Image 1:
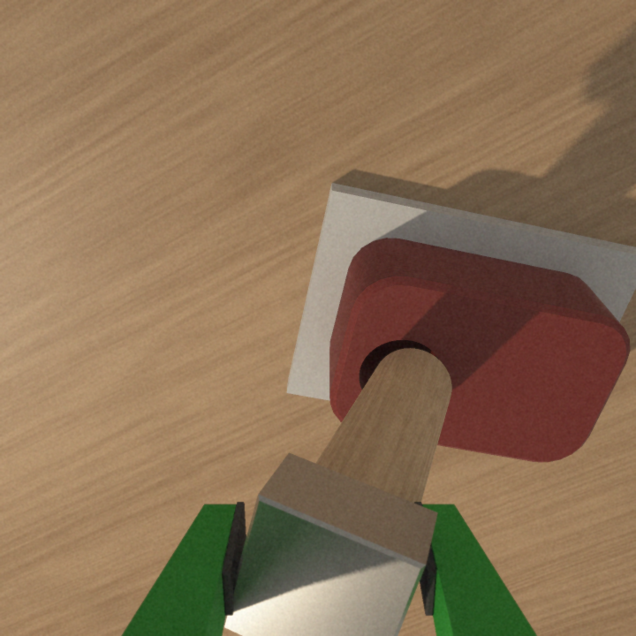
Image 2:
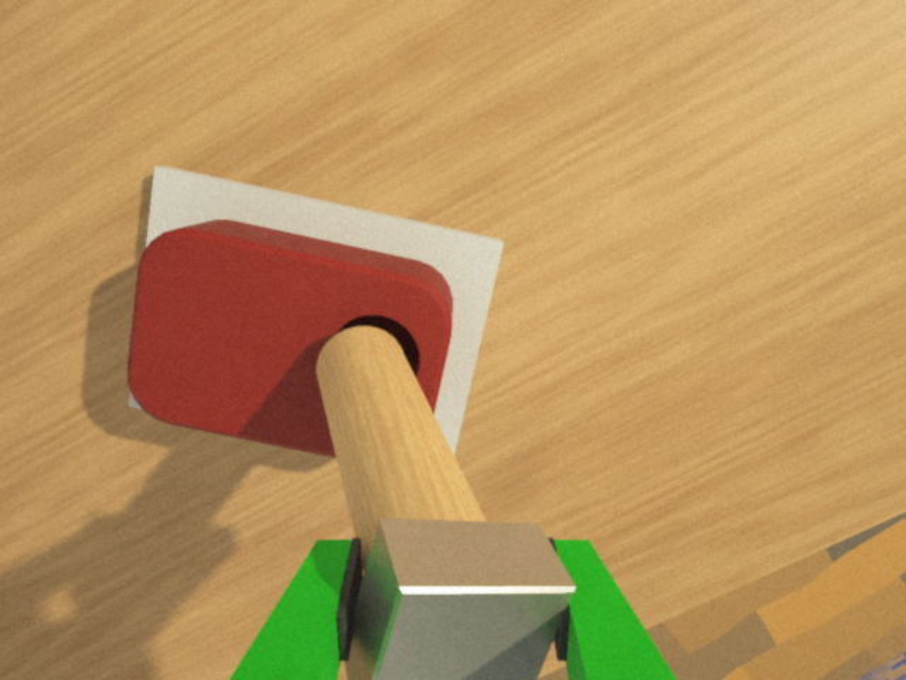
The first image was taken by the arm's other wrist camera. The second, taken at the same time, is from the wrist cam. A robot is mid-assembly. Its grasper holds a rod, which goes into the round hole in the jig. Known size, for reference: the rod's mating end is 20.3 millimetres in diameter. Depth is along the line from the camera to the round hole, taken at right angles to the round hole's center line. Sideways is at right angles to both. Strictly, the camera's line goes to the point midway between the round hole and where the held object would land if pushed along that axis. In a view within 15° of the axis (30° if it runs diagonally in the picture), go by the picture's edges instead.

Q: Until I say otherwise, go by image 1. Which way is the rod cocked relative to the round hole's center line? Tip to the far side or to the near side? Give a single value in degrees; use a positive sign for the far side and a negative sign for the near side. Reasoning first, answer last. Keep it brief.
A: Tip at (411,385)
50 mm back along its center line: (368,481)
If it were straight, that would be at (443,533)
The difference has a component of 51.4 px to the near side
At about 4.01 px/mm, that's 51.4 / 4.01 = 12.8 mm
Its back end leans asin(12.8 / 50) = 15° that way, so its tip points to the far side
Answer: +15
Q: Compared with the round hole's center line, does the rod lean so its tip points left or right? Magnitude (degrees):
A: right, 13°
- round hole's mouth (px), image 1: (400,375)
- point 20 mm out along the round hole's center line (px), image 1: (408,421)
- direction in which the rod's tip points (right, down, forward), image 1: [0.28, -0.26, 0.92]
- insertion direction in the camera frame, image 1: [0.00, -0.47, 0.88]
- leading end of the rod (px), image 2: (360,366)
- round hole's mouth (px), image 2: (374,359)
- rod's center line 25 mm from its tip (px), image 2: (381,423)
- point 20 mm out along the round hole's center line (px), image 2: (363,385)
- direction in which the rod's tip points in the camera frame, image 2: [-0.28, -0.42, 0.86]
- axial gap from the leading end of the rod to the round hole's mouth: 5.0 mm
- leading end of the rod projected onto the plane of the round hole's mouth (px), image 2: (363,360)
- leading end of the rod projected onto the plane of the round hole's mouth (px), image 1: (409,375)
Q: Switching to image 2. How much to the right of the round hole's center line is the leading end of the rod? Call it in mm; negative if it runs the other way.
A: -2.2
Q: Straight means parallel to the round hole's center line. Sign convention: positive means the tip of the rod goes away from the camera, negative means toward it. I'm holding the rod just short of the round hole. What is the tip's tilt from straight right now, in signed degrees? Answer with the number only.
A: -4
